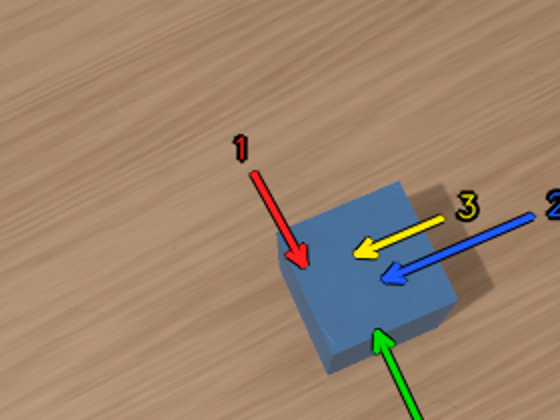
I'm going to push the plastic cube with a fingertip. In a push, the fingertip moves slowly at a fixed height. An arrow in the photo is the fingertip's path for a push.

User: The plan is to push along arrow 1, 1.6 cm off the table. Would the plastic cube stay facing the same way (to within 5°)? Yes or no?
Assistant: No
